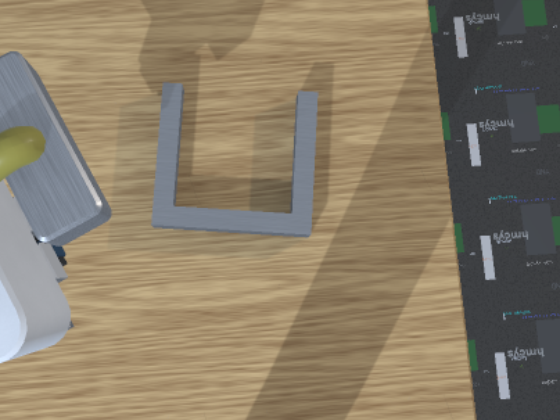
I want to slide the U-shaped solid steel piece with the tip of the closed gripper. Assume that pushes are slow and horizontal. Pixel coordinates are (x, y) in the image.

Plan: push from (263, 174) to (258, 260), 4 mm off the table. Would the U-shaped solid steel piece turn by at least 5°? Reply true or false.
true

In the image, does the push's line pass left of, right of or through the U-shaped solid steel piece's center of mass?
Right of it

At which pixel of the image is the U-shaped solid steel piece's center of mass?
(234, 177)
